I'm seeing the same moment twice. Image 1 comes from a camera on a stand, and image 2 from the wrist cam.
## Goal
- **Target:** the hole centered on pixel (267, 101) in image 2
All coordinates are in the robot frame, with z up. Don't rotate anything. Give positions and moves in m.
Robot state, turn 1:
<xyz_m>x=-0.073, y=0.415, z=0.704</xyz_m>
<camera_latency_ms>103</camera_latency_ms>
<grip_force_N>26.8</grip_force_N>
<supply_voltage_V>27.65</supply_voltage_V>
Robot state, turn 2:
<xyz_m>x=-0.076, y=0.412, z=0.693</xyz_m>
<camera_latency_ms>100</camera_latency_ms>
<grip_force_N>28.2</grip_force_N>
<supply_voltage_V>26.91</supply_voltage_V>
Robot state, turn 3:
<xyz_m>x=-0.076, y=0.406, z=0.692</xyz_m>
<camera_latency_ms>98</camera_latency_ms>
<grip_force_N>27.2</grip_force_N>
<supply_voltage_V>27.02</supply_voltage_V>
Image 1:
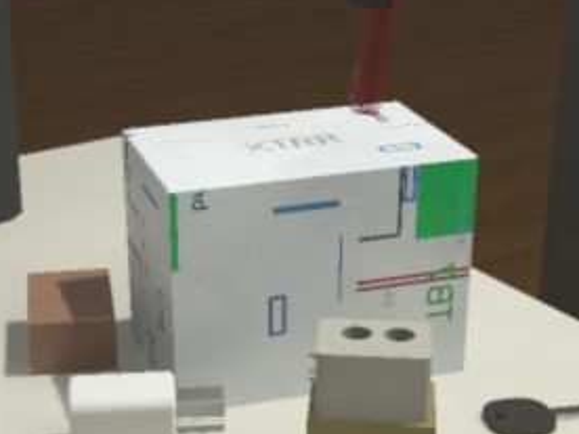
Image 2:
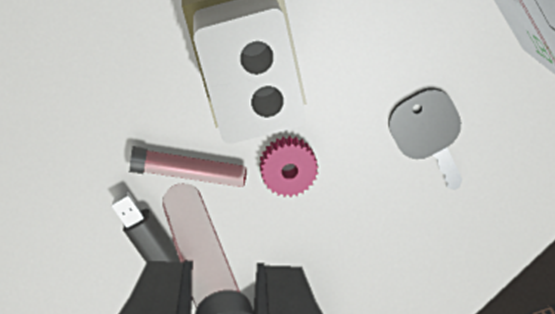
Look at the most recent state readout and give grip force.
27.2 N

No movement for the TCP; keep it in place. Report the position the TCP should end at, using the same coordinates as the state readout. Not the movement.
x=-0.076, y=0.406, z=0.692

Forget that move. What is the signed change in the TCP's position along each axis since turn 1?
x=-0.003, y=-0.009, z=-0.012
